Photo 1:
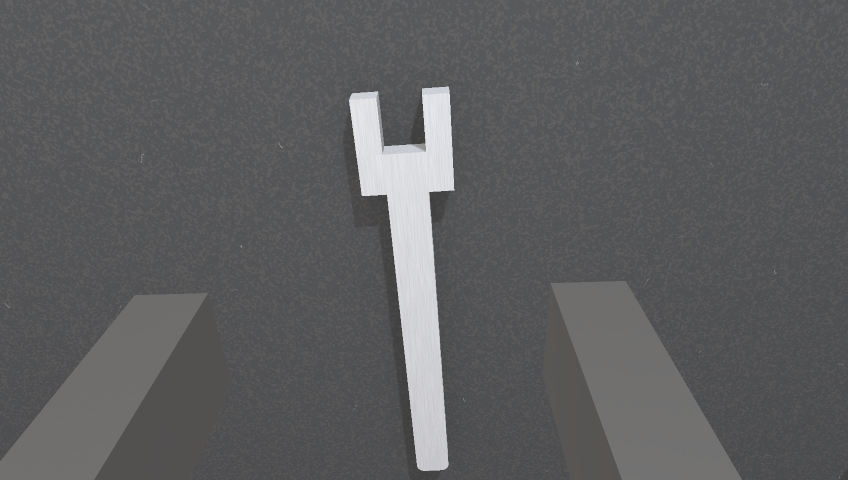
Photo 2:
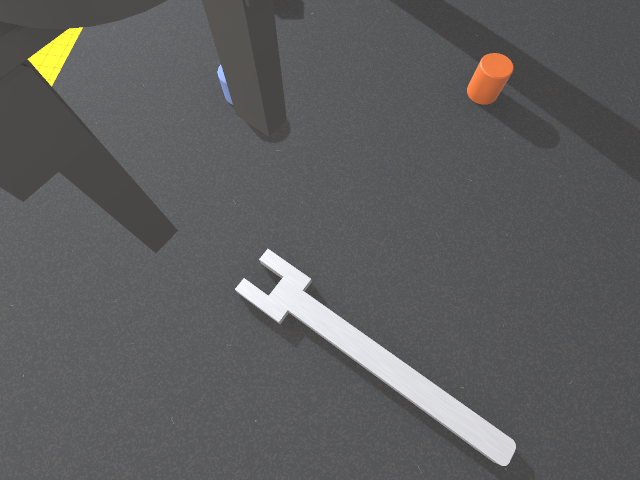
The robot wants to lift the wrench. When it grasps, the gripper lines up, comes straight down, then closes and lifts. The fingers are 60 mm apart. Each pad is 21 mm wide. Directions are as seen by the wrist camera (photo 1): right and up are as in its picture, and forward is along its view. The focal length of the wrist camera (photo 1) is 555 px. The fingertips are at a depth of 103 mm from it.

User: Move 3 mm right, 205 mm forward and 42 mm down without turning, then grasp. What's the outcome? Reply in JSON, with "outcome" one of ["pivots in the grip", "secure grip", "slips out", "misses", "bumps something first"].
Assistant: {"outcome": "secure grip"}
